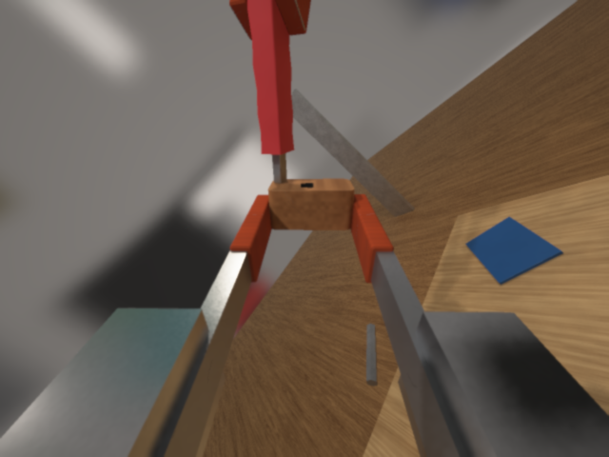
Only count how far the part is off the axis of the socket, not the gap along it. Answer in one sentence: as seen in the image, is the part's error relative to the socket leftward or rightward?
Its error is leftward.
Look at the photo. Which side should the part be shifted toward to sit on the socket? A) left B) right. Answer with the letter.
B
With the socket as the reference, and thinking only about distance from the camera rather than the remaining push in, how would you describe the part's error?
Further from the camera than the target
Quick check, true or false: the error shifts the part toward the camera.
False
